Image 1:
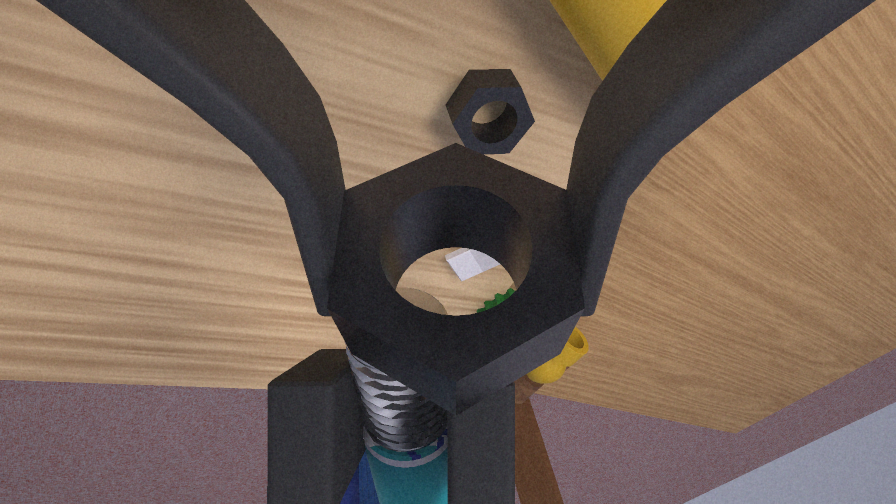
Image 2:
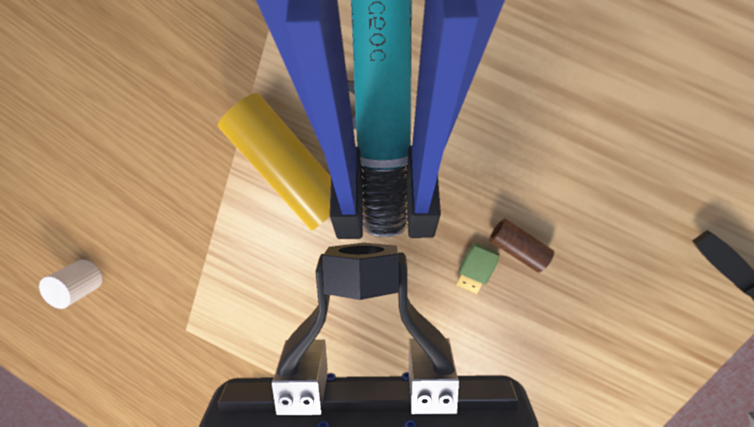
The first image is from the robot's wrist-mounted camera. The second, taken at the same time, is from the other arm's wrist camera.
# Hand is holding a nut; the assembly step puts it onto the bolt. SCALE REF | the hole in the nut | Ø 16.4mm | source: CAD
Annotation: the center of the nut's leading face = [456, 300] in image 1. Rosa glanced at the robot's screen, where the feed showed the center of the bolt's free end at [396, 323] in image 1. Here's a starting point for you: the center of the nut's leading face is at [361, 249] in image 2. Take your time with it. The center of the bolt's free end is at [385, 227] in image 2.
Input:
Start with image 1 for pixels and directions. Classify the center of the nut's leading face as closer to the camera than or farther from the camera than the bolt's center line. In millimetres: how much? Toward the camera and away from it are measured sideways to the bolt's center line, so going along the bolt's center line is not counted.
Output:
closer, 3.0 mm
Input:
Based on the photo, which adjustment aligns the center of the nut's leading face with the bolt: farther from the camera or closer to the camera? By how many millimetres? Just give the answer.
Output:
farther, 3.0 mm
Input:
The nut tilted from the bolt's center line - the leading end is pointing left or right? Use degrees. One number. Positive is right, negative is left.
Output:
2
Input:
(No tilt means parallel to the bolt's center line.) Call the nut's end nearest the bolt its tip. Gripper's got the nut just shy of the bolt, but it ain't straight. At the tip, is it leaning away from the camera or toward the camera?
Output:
Away
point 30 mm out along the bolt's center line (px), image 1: [372, 135]
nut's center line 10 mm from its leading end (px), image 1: [455, 262]
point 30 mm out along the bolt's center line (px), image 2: [386, 299]
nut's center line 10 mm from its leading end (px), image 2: [362, 277]
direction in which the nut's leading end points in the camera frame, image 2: [-0.02, -0.99, -0.12]
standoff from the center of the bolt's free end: 7.4 mm
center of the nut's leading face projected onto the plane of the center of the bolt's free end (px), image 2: [360, 231]
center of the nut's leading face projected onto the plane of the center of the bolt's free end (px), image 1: [456, 335]
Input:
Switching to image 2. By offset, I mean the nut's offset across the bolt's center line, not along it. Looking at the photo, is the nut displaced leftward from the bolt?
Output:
Yes
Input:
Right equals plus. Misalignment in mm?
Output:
-8.6 mm
